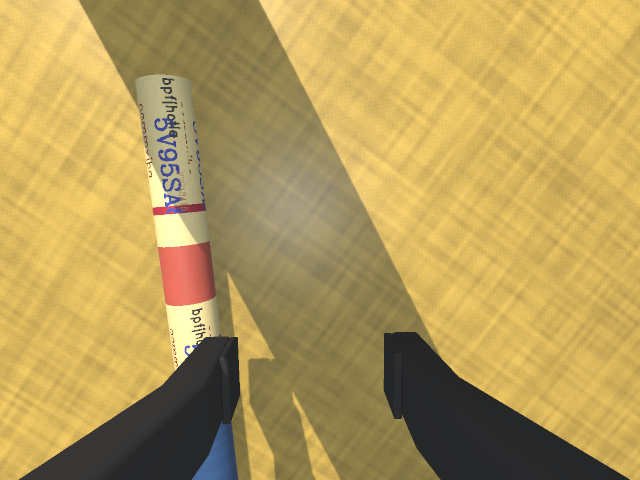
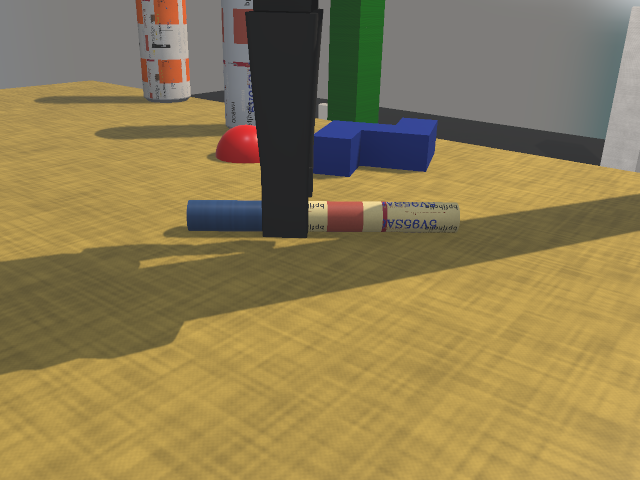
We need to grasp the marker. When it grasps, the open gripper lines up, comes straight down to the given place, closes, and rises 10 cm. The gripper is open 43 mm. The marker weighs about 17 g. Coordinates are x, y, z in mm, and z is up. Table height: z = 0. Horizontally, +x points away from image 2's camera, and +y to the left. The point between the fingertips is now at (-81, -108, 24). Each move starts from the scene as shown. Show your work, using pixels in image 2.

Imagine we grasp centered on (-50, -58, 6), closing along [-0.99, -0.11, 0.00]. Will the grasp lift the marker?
Open fingertips: (198, 209) and (191, 238)
Their height above the table: 6 mm
Way in: clear.
The fingers overlap it by 11 mm from their tips.
Width at the pads: 15 mm
Once gripped, the pads press on it head-on.
Weight: about 17 g
Center of mass: (323, 216), 65 mm horizontally from the middle of where it's gripped
The pads can hold that.
Answer: Yes.

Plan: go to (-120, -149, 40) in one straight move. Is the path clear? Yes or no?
Path of the gripper's tip: (290, 211) to (392, 207)
Height above the table: 24 mm to 40 mm
Nothing is in the way.
Answer: Yes

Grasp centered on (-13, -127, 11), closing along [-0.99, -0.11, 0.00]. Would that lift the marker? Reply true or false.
Open fingertips: (325, 183) and (335, 206)
Their height above the table: 11 mm
Way in: a finger hits the marker at (321, 202).
Answer: false

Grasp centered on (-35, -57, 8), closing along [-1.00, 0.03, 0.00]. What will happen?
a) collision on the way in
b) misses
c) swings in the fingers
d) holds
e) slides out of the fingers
Open fingertips: (190, 224) and (207, 197)
Their height above the table: 8 mm
Way in: clear.
The fingers overlap it by 8 mm from their tips.
Width at the pads: 15 mm
Once gripped, the pads press on it head-on.
Weight: about 17 g
Center of mass: (323, 216), 65 mm horizontally from the middle of where it's gripped
The pads can hold that.
Answer: d

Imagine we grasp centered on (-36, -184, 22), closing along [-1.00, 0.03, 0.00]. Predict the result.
Open fingertips: (445, 203) and (432, 179)
Their height above the table: 22 mm
Way in: clear.
Between the pads: nothing. They close 6 mm short of it.
Answer: The fingers miss it, and close on air.

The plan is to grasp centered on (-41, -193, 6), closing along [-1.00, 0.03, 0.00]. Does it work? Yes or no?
Open fingertips: (461, 237) and (447, 209)
Their height above the table: 6 mm
Way in: clear.
The fingers overlap it by 10 mm from their tips.
Width at the pads: 15 mm
Once gripped, the pads press on it head-on.
Weight: about 17 g
Center of mass: (323, 216), 67 mm horizontally from the middle of where it's gripped
The pads can hold that.
Answer: Yes

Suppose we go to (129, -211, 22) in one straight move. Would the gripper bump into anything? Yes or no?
Path of the gripper's tip: (290, 211) to (434, 128)
Height above the table: 24 mm to 22 mm
After 150 mm, a finger hits the Z-shaped block at (406, 133).
Answer: Yes

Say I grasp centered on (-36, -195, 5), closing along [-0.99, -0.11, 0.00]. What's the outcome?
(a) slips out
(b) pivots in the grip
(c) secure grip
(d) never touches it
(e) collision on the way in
Open fingertips: (443, 208) and (469, 236)
Their height above the table: 5 mm
Way in: clear.
The fingers overlap it by 11 mm from their tips.
Width at the pads: 15 mm
Once gripped, the pads press on it head-on.
Weight: about 17 g
Center of mass: (323, 216), 68 mm horizontally from the middle of where it's gripped
The pads can hold that.
Answer: c
